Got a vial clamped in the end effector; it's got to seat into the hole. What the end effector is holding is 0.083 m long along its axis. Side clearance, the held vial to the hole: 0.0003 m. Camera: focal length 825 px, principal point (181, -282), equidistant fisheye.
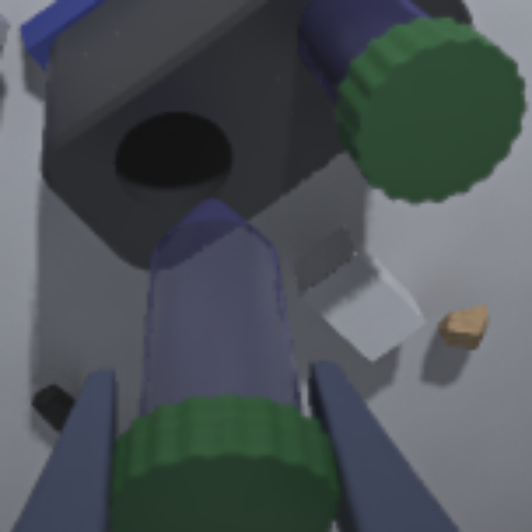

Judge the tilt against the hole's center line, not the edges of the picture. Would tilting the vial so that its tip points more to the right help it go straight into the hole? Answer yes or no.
no

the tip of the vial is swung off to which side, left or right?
right

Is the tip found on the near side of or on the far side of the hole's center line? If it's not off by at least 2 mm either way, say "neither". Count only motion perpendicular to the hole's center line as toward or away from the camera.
far side

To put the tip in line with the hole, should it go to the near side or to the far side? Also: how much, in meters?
near side, 0.012 m

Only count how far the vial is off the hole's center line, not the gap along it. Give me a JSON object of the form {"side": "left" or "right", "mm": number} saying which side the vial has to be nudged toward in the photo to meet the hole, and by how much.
{"side": "left", "mm": 5}

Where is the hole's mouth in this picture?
(174, 162)

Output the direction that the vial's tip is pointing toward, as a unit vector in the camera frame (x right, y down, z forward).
[0.01, 0.02, 1.00]

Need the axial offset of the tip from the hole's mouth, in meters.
0.003 m

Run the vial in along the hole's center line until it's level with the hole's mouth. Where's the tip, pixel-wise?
(209, 202)
